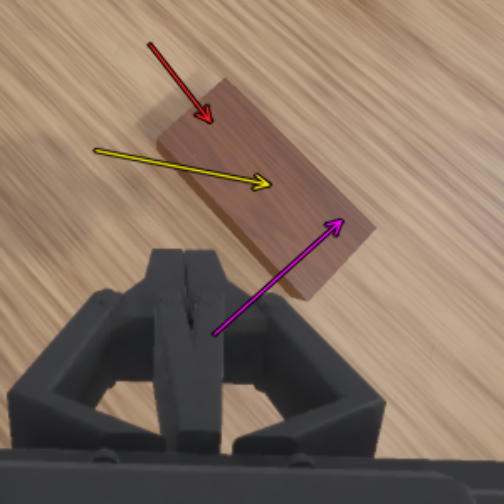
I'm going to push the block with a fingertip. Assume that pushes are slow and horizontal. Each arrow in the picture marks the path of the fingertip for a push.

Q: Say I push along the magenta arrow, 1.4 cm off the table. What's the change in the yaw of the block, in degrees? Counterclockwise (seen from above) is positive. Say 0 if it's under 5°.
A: 43
